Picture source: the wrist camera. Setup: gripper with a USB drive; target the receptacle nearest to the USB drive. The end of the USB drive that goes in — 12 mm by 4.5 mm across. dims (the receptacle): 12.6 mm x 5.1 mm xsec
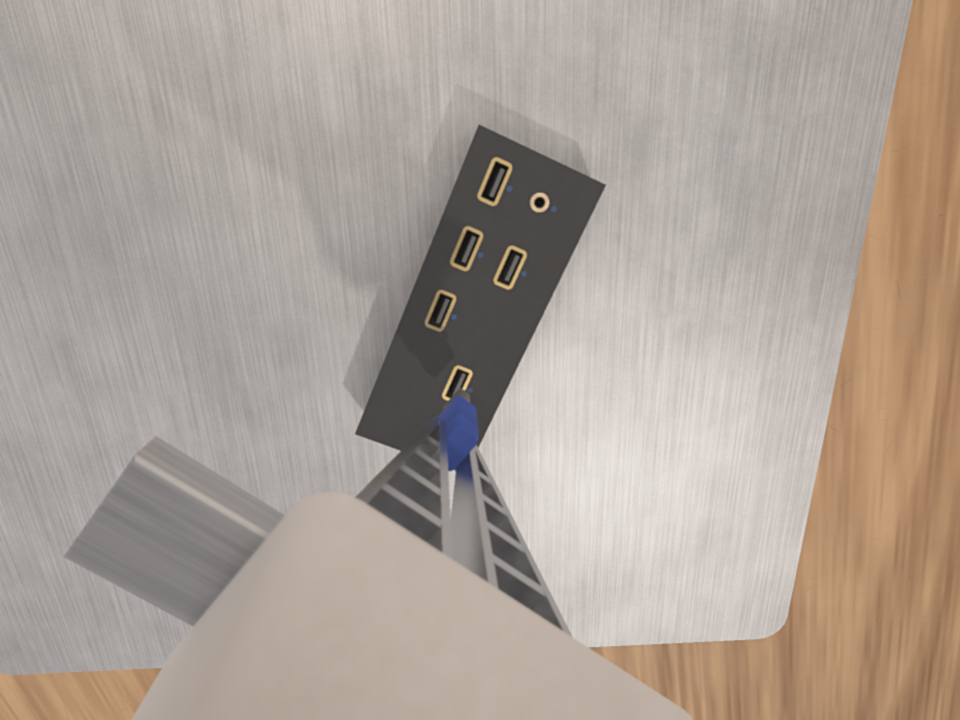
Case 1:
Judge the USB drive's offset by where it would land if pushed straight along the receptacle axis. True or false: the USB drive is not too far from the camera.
False

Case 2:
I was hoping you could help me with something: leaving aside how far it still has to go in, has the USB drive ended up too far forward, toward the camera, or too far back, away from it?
back

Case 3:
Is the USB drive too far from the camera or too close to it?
Too far from the camera, by 1.0 mm.

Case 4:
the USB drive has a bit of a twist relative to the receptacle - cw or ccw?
cw

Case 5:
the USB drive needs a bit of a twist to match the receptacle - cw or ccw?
ccw

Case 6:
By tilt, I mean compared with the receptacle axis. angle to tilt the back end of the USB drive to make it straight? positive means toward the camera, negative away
-1.5°

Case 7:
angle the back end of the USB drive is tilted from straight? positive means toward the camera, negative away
+1.5°

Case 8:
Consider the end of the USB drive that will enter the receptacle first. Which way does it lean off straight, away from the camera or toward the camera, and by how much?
Away from the camera, 1.5°

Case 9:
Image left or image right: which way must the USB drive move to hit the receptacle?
Image right

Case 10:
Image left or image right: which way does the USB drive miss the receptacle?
Image left
